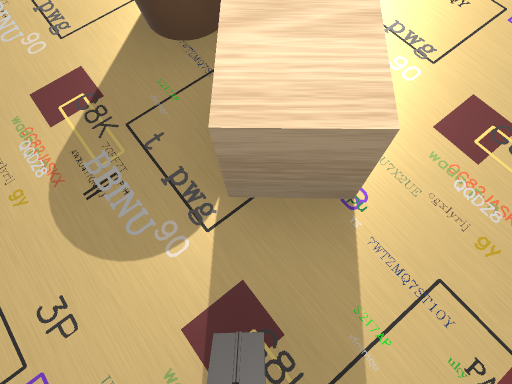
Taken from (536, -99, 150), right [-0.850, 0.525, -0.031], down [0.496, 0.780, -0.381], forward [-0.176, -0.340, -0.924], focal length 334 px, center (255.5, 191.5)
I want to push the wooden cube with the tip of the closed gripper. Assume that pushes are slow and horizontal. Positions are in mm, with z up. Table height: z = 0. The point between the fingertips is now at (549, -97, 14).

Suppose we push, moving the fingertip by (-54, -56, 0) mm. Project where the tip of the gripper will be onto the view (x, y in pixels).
(279, 167)

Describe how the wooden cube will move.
It slides along with almost no turn.
